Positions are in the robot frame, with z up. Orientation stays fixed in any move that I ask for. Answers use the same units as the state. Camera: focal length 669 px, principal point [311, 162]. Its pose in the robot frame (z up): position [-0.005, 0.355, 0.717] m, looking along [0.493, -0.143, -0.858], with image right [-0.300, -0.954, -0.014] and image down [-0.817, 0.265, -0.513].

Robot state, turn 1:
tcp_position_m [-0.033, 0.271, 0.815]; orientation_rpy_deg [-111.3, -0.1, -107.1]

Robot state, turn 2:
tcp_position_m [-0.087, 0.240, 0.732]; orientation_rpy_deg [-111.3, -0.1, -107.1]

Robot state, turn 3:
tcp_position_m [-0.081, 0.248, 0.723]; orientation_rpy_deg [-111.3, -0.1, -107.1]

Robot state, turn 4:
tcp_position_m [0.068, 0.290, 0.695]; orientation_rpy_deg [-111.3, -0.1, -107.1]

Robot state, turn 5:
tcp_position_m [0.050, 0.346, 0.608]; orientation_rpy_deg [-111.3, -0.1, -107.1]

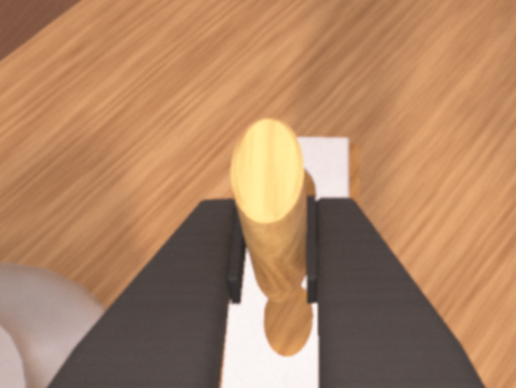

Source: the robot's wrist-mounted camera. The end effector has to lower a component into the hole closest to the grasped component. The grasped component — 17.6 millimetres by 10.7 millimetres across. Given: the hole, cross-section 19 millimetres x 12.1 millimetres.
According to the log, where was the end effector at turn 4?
[0.068, 0.290, 0.695]
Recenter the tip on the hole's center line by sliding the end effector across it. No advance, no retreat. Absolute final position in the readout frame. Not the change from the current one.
[0.050, 0.346, 0.608]
